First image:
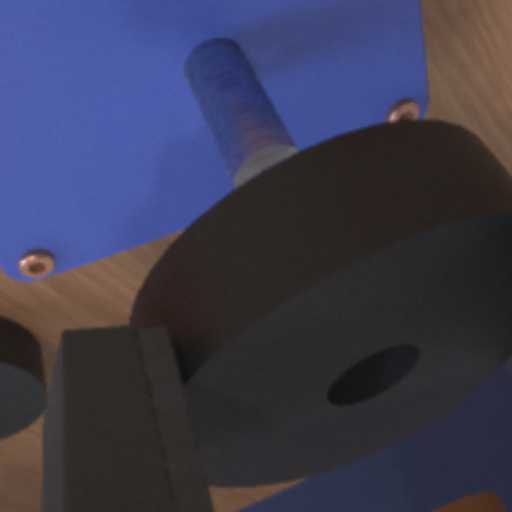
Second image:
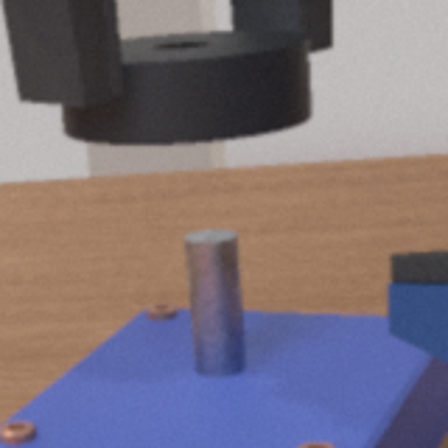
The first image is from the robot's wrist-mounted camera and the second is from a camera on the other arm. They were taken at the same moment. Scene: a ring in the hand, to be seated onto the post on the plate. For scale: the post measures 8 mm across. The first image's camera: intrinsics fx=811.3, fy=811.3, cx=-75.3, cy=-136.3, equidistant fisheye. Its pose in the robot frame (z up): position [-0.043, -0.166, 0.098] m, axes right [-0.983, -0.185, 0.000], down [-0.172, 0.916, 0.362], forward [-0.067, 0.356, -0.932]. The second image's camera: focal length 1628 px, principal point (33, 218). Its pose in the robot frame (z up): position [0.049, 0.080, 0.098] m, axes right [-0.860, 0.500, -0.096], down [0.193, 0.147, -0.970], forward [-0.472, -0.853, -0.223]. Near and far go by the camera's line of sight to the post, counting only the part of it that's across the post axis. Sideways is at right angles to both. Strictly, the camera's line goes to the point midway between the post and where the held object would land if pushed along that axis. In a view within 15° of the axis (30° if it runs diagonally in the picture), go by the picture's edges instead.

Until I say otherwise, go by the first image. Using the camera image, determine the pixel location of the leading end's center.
(324, 277)
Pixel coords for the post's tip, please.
(268, 173)
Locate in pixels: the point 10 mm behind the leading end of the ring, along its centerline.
(366, 361)
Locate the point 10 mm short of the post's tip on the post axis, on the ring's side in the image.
(300, 239)
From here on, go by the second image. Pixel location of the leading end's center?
(186, 123)
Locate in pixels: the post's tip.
(211, 236)
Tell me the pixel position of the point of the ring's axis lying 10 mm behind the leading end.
(182, 57)
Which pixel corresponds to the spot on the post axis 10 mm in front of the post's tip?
(206, 171)
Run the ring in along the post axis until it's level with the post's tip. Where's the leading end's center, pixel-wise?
(195, 235)
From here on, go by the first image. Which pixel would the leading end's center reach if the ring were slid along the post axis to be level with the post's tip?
(266, 157)
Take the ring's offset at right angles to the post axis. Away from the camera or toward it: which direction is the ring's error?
Toward the camera.
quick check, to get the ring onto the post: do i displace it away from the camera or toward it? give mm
away from the camera, 2.5 mm
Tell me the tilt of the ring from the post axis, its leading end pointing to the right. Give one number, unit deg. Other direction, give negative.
-1
